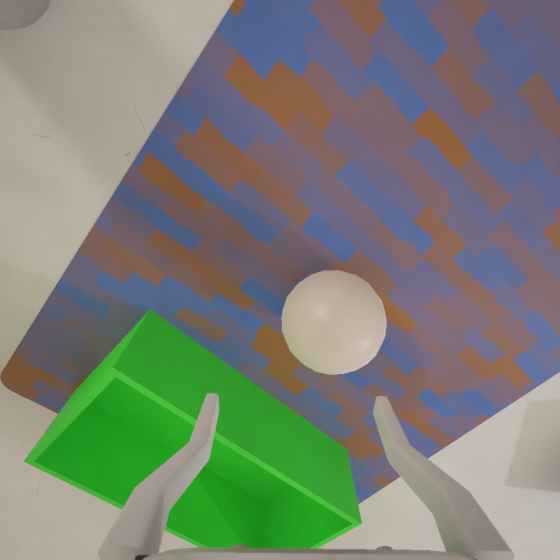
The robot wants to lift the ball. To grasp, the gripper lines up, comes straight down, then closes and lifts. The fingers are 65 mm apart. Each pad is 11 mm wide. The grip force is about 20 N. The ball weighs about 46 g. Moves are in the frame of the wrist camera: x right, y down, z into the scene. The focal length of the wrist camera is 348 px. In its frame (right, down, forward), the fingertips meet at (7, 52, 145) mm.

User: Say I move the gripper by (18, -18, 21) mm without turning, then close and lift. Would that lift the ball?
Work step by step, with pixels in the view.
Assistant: Open fingertips: (263, 348) and (398, 351)
Their height above the table: 43 mm
Way in: clear.
The fingers overlap it by 9 mm from their tips.
They meet a corner or a slope.
That's too steep for friction to hold.
Answer: No.
